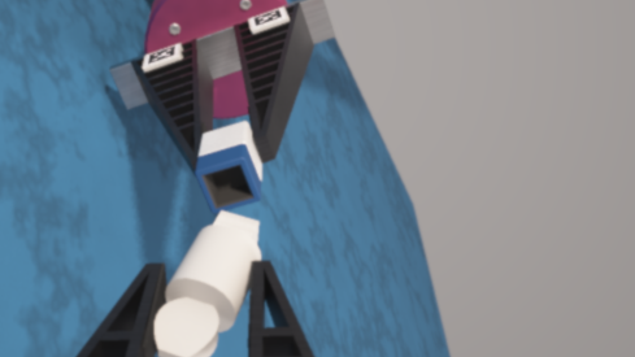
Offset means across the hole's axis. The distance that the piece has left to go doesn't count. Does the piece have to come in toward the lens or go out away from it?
out
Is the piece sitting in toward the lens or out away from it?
in
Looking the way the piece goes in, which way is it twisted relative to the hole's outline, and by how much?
Clockwise, 24°
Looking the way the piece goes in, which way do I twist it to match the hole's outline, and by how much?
Counterclockwise, 24°
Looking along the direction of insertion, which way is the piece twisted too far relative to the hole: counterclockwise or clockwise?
clockwise
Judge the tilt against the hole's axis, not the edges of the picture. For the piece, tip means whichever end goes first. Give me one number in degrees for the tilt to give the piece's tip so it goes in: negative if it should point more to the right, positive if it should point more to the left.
+17°
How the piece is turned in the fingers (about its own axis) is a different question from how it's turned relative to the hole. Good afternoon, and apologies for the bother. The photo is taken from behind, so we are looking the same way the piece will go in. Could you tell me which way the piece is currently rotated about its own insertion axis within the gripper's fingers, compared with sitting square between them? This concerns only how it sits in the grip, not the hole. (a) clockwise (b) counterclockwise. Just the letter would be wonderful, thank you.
a
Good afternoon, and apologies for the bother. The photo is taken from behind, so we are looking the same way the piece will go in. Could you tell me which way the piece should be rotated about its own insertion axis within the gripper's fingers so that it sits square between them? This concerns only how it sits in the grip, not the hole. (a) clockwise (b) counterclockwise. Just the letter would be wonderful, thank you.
b
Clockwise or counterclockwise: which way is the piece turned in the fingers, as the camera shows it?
clockwise
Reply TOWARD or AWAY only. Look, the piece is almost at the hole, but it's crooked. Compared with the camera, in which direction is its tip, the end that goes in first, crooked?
TOWARD
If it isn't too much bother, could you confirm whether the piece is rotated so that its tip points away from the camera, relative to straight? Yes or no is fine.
No
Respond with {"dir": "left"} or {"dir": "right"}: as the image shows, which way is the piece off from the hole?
{"dir": "right"}
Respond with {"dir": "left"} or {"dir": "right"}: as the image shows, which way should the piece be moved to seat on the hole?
{"dir": "left"}
